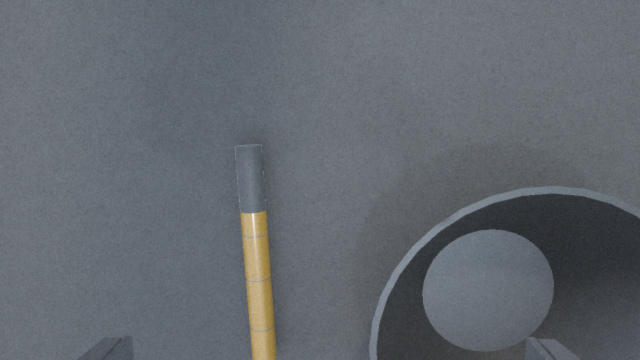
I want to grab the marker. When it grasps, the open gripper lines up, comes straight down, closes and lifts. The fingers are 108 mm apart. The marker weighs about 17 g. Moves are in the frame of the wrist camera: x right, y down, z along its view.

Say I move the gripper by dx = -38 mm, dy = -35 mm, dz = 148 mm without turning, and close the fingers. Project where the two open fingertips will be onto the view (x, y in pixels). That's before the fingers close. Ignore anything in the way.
[175, 200] and [348, 200]

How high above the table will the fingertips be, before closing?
5 mm

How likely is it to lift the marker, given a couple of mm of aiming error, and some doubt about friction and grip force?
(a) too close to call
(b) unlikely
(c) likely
c
